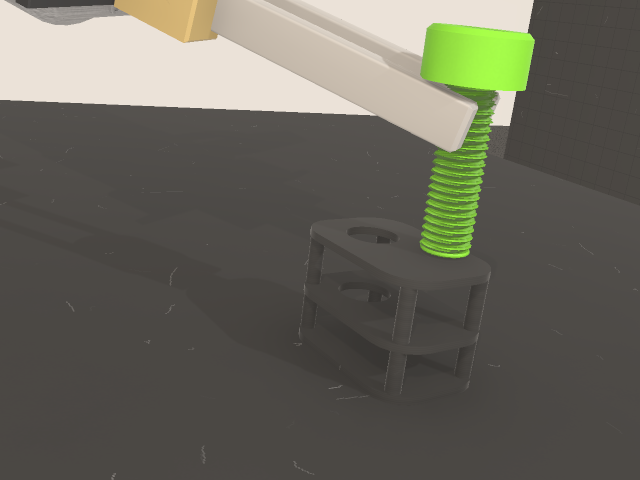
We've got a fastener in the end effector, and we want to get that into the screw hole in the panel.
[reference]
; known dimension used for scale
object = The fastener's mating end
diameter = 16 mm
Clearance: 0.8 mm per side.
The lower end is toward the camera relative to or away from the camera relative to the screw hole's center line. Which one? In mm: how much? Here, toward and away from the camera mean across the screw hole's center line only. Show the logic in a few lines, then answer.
Lower end at (444, 250), screw hole at (372, 234)
Gap along the axis ≈ 1.0 mm
Pushed straight in, it lands at (443, 253)
Its miss has a component of 6.9 px toward the camera
Scale that way ≈ 0.91 px/mm
Offset = 6.9 / 0.91 = 7.6 mm
=> 7.6 mm toward
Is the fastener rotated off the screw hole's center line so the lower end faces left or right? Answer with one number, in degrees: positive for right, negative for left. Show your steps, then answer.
Lower end at (444, 250)
50 mm back along its center line: (471, 88)
If it were straight, that would be at (472, 88)
The difference has a component of 1.5 px left
At about 3.48 px/mm, that's 1.5 / 3.48 = 0.4 mm
Its tail end leans asin(0.4 / 50) = 0° that way
=> 0
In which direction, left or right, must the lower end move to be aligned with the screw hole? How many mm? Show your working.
Lower end at (444, 250), screw hole at (372, 234)
Gap along the axis ≈ 1.0 mm
Pushed straight in, it lands at (443, 253)
Its miss has a component of 73.0 px right
Scale that way ≈ 3.16 px/mm
Offset = 73.0 / 3.16 = 23.1 mm
=> 23.1 mm left
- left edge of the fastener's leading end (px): (421, 246)
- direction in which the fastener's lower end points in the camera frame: [-0.10, 0.94, 0.31]
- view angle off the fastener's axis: 72°
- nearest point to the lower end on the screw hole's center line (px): (373, 232)
